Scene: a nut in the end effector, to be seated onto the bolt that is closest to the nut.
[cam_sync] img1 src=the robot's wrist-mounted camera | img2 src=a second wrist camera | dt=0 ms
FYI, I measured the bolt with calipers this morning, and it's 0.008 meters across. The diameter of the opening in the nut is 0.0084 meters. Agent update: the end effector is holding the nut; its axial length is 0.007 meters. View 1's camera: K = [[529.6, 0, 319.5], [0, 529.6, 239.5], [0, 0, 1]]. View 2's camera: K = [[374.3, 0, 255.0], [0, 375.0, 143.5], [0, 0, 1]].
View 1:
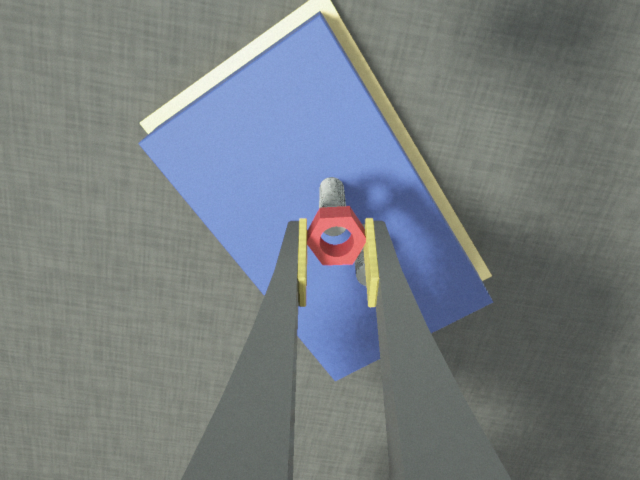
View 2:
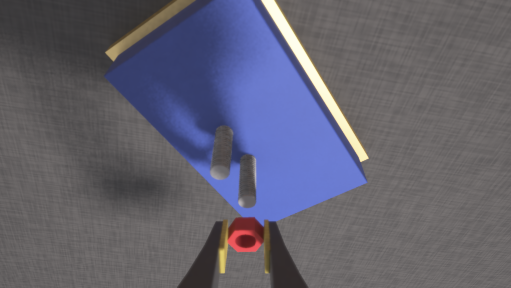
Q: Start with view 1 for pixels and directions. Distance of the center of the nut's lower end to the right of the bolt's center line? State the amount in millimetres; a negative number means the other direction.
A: +0.5
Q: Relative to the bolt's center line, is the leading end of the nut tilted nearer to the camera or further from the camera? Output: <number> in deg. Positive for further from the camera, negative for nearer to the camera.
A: 0
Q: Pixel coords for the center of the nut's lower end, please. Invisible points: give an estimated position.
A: [335, 229]
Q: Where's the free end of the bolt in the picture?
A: [333, 224]
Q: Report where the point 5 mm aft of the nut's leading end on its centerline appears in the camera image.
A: [336, 238]
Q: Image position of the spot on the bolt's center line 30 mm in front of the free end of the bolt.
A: [336, 281]
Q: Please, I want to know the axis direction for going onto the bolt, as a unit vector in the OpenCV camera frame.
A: [0.00, -0.45, 0.89]
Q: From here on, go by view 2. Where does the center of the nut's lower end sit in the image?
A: [246, 227]
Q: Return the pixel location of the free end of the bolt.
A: [247, 202]
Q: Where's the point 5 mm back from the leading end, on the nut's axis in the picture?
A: [245, 237]
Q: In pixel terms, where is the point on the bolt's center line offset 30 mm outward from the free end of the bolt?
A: [245, 264]
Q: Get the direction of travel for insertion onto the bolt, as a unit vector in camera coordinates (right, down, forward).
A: [0.00, -0.61, 0.80]
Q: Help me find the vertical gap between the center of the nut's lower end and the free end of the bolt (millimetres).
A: 10.6
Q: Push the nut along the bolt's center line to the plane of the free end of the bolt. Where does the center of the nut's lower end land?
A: [246, 208]
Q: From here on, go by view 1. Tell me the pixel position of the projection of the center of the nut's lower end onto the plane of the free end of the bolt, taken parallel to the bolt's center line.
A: [334, 212]
